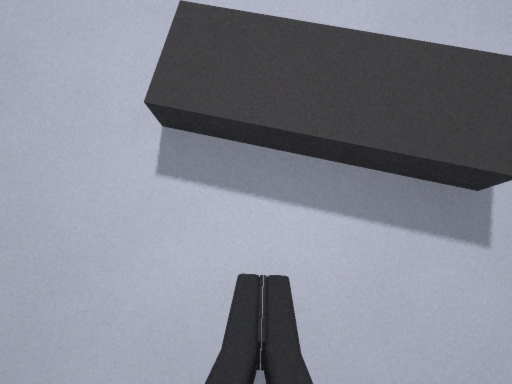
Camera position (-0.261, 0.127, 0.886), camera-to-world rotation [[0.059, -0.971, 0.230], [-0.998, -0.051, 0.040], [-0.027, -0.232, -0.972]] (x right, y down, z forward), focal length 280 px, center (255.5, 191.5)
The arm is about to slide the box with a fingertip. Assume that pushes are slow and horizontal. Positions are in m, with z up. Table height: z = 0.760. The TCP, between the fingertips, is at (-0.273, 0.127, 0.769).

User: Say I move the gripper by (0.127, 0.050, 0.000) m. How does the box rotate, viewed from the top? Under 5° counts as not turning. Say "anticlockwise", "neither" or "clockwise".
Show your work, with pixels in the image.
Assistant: The push goes from (262, 289) to (177, 19).
In the image, it goes mostly up.
The center of mass is at (327, 94).
The push's line passes left of the center of mass.
Pushing up, left of the center of mass, turns it clockwise.
Answer: clockwise
